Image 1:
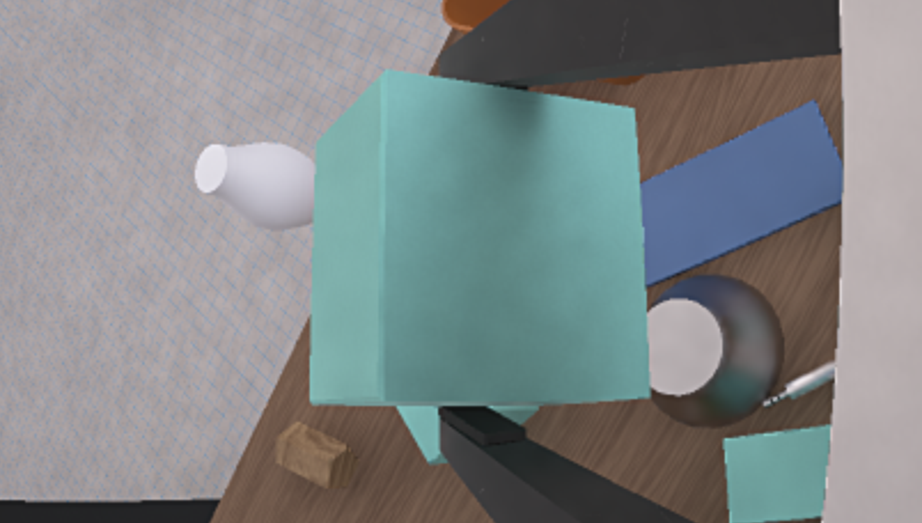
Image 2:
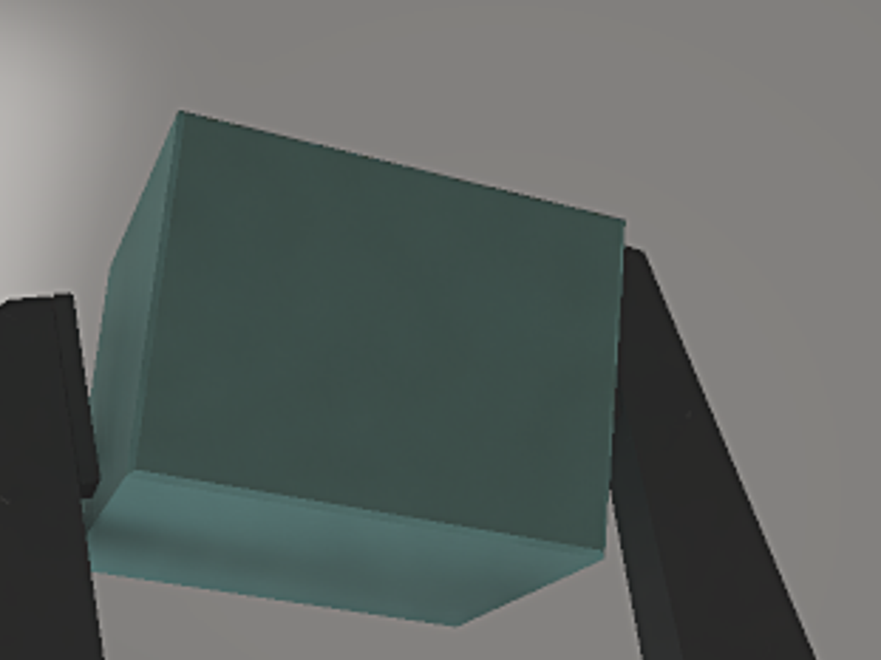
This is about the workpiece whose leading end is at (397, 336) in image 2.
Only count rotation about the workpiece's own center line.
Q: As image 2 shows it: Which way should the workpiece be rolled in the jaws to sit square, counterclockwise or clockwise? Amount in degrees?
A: Counterclockwise, 16°
